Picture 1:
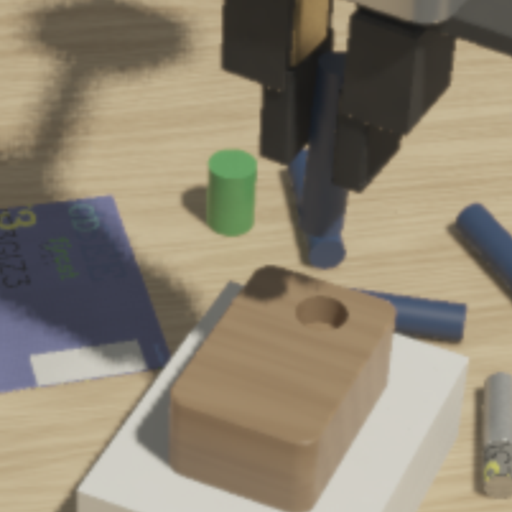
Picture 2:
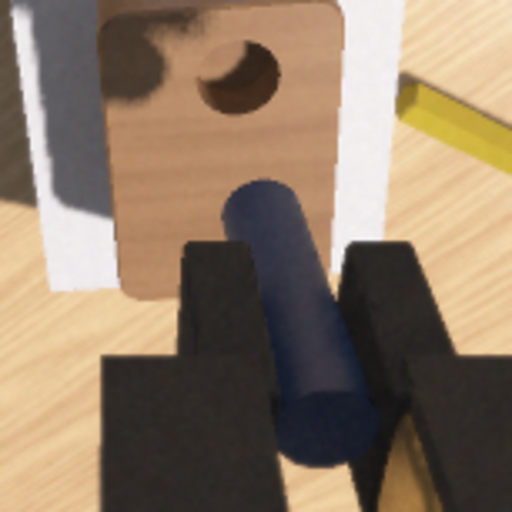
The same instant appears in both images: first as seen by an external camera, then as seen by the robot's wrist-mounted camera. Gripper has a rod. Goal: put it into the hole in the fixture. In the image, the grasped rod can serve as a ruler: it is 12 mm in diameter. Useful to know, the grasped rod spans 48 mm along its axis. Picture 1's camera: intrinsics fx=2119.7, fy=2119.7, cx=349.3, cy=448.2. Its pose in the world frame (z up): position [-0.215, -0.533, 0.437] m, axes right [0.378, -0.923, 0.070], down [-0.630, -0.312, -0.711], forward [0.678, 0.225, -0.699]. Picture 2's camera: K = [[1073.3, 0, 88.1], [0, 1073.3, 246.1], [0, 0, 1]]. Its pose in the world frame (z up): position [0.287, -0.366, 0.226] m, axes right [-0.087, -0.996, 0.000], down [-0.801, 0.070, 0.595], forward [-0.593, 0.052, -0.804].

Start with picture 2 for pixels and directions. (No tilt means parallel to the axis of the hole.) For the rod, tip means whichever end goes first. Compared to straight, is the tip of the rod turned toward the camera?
No
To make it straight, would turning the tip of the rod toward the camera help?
Yes
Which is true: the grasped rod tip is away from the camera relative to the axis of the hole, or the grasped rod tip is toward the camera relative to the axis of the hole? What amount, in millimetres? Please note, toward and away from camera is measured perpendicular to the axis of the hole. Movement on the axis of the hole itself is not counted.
Away, 5 mm
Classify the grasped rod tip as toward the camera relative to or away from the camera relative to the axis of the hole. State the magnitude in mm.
Away, 5 mm
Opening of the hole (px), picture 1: (321, 313)
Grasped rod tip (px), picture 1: (321, 224)
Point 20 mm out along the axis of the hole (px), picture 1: (326, 256)
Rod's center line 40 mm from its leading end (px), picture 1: (339, 92)
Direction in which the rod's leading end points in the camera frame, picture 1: [-0.12, 0.75, 0.65]
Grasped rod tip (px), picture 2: (261, 214)
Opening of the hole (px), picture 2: (238, 78)
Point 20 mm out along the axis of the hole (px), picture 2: (252, 137)
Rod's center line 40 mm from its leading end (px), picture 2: (312, 383)
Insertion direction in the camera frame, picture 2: [0.00, -0.59, 0.80]
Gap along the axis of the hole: 34 mm
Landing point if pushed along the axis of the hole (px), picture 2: (236, 103)
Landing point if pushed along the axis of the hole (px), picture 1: (313, 323)
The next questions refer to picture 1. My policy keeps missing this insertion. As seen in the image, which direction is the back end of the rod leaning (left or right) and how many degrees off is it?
Right, 3 degrees
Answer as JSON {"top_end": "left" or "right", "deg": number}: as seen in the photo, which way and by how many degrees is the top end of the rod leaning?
{"top_end": "right", "deg": 3}
